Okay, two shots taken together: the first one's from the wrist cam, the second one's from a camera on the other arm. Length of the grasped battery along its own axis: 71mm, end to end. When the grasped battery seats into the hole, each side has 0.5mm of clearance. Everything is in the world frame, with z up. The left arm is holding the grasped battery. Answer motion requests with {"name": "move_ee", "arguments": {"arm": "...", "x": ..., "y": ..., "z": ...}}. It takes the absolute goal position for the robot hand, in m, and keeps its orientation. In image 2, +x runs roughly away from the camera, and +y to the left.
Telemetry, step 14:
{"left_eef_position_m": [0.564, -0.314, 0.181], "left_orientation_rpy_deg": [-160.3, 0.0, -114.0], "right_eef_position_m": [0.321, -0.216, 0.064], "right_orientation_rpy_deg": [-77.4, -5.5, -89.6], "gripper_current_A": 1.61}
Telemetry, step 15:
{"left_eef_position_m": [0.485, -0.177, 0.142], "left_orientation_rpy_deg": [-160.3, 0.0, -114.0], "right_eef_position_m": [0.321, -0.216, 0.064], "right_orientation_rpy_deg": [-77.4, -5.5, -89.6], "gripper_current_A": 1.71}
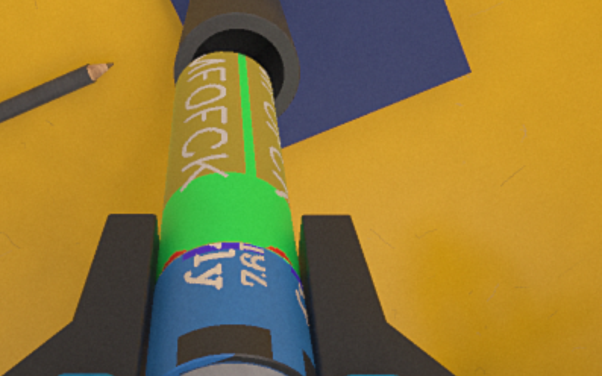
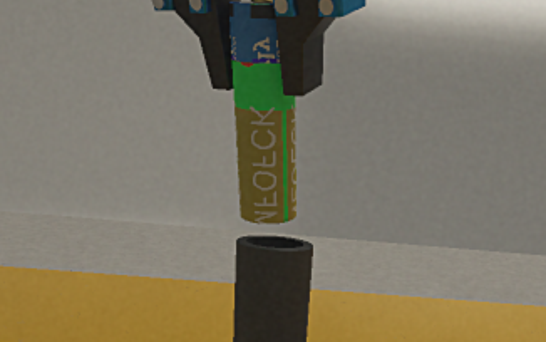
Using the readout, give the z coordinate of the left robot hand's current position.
0.142 m
